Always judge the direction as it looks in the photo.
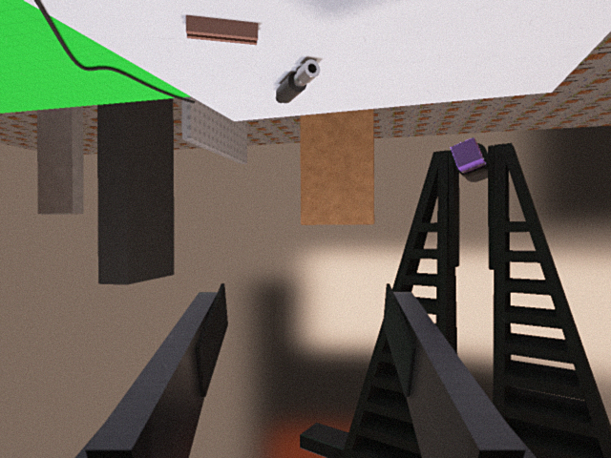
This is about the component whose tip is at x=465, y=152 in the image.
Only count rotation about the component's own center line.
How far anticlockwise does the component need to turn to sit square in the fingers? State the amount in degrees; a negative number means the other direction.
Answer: -19
